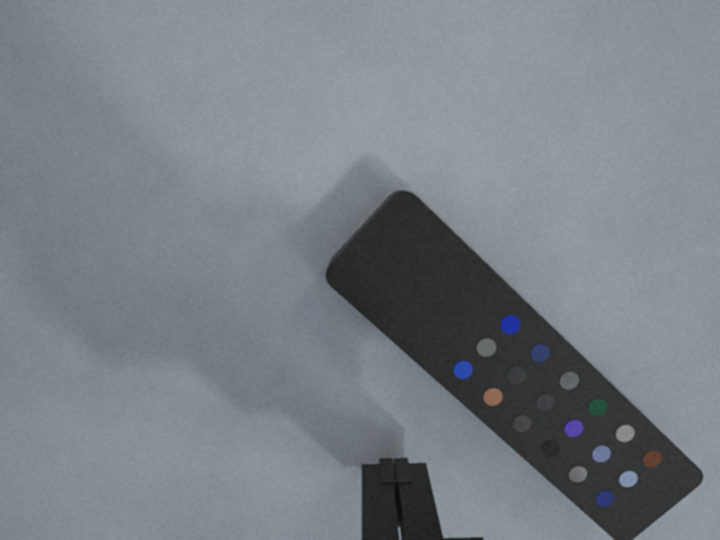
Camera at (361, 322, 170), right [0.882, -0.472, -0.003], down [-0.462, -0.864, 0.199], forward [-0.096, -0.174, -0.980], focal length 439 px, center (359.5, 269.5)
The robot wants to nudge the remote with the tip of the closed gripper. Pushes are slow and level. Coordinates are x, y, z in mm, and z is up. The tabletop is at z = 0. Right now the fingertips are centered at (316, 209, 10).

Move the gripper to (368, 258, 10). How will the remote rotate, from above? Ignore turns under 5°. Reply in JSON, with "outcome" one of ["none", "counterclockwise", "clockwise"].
{"outcome": "clockwise"}
